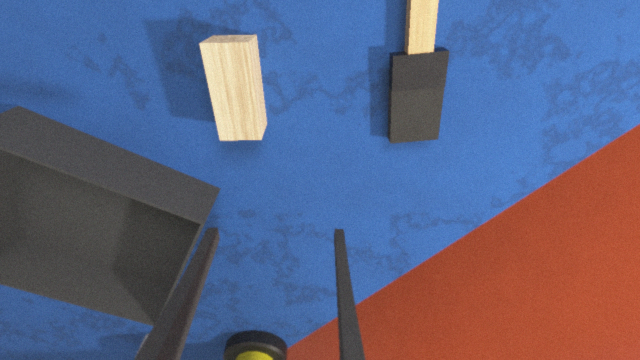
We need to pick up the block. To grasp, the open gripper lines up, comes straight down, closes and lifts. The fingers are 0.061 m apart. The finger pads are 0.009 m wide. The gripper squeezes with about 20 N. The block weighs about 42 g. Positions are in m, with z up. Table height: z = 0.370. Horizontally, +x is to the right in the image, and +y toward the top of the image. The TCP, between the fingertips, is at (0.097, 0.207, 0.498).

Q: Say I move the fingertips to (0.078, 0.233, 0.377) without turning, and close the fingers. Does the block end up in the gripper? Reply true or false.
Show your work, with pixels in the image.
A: Open fingertips: (229, 105) and (304, 106)
Their height above the table: 0.007 m
Way in: a finger hits the block at (216, 120).
Answer: false
